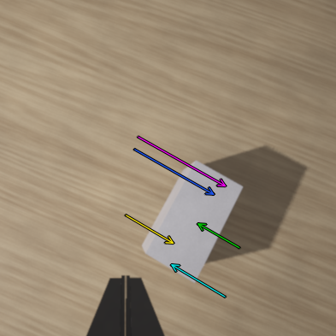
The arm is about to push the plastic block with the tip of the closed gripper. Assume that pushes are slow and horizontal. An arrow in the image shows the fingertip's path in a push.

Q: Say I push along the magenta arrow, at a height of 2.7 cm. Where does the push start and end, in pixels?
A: From (138, 137) to (225, 185)

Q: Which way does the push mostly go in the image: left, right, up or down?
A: right

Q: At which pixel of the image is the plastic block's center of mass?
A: (188, 218)

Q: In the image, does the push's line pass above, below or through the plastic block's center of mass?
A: Above it

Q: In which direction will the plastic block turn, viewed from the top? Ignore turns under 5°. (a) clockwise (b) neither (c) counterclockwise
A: a
